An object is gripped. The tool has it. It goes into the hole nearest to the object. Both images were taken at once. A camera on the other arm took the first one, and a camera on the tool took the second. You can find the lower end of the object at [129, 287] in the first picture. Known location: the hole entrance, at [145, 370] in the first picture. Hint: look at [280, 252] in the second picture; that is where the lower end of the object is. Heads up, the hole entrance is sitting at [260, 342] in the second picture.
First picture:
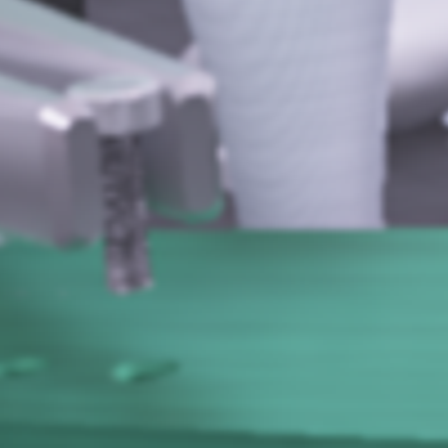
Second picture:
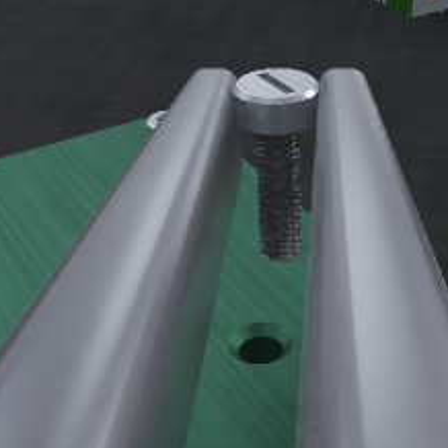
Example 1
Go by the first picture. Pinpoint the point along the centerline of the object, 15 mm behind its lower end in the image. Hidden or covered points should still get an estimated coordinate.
[116, 144]
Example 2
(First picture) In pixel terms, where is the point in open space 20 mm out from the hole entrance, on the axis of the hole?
[124, 185]
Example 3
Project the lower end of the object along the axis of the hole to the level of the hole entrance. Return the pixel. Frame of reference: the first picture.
[140, 381]
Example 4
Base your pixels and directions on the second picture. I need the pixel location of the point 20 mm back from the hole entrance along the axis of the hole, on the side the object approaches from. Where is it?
[253, 195]
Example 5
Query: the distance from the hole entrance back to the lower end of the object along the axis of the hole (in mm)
10.1
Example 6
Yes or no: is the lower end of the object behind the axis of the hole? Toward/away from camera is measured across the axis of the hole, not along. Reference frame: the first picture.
no
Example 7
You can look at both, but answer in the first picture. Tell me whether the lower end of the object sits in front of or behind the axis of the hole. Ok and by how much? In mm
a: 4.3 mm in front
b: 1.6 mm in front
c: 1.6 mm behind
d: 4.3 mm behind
a
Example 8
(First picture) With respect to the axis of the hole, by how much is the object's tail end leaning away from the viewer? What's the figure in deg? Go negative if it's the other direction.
-3
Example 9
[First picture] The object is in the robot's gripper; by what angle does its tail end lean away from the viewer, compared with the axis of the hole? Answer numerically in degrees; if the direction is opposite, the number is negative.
-3
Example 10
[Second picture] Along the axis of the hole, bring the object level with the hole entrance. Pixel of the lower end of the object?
[283, 323]
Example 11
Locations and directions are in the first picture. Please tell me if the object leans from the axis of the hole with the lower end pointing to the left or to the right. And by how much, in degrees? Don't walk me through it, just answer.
1° left
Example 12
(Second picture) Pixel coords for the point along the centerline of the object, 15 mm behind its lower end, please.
[277, 134]
